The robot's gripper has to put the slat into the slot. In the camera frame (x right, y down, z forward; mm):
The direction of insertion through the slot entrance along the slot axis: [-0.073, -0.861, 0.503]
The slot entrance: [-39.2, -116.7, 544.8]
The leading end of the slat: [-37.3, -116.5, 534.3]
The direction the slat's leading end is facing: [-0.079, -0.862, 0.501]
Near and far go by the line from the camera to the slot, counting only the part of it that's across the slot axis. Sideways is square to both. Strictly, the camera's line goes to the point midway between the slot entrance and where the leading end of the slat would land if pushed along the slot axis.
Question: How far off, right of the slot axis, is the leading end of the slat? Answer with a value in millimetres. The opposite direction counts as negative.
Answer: 1.2
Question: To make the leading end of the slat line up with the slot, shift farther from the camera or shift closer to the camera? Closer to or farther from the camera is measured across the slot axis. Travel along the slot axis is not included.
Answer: Farther
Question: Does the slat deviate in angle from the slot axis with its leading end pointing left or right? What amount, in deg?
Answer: 0 degrees
